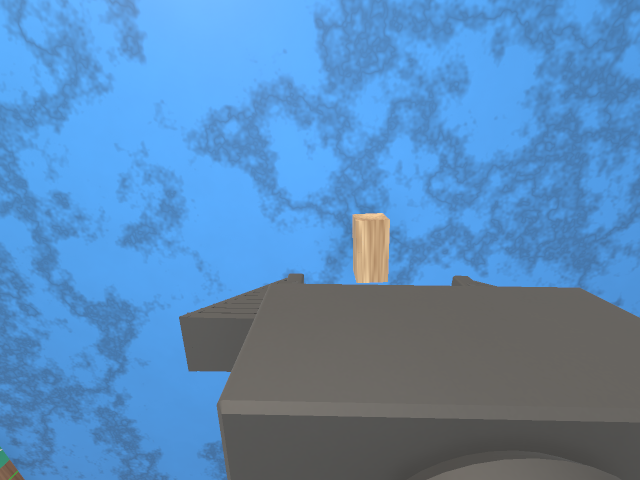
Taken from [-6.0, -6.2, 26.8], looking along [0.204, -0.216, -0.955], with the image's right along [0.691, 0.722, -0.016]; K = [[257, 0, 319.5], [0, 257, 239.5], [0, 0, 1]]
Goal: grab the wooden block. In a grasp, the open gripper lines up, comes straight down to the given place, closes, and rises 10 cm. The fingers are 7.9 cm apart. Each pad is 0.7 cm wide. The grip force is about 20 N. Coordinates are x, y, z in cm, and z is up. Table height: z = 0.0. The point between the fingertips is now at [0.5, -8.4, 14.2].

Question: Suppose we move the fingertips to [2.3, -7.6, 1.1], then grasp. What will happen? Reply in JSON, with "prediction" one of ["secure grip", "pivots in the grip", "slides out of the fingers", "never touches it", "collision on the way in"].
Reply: {"prediction": "secure grip"}

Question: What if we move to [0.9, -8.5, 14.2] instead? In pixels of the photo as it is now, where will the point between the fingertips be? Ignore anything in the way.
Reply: [381, 288]

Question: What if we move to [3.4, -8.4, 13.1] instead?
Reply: [404, 305]
